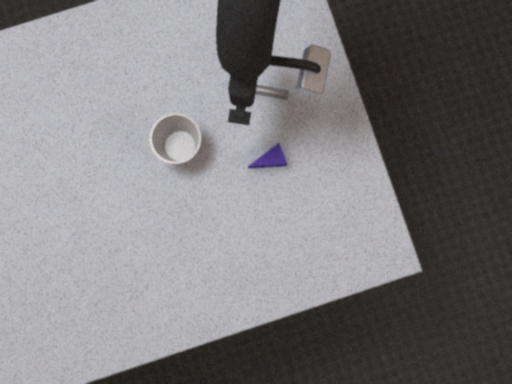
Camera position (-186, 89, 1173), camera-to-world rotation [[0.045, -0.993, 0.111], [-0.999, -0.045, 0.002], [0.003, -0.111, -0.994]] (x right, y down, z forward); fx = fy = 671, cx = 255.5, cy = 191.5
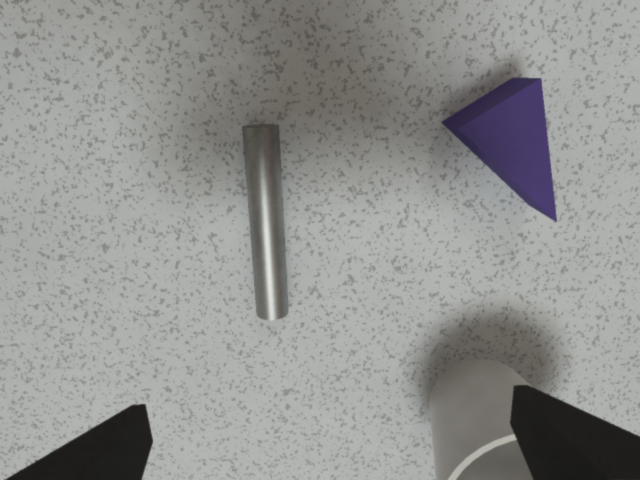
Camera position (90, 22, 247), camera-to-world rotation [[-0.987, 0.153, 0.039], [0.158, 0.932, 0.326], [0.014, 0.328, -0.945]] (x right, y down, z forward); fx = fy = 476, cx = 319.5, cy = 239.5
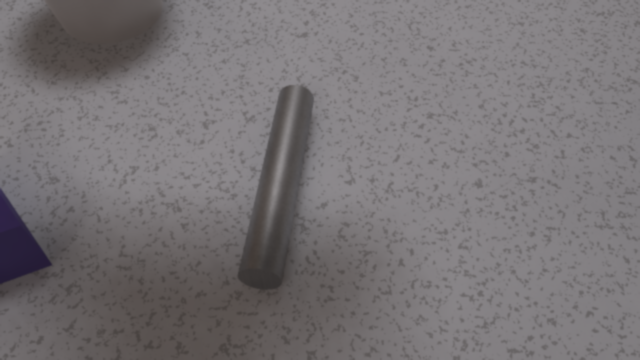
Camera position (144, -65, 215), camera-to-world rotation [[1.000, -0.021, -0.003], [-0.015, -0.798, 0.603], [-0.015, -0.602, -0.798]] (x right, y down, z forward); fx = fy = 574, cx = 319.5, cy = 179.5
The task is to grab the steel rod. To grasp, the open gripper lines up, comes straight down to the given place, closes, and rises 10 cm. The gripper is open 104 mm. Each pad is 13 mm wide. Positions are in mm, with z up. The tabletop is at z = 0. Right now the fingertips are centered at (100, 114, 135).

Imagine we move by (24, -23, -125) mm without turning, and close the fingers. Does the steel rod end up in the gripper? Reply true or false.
true

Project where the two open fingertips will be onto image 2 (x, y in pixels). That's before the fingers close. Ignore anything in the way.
(170, 227) and (370, 216)

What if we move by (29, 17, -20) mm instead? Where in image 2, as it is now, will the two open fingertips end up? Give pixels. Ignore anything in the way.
(99, 433) and (404, 418)

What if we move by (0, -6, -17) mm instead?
(161, 368) and (489, 352)

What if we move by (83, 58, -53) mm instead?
(40, 471) and (276, 460)

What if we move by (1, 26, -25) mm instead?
(189, 434) and (482, 419)

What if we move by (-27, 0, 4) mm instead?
(240, 419) and (616, 400)

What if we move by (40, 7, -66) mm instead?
(113, 341) and (357, 328)

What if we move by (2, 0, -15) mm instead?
(160, 390) and (487, 373)
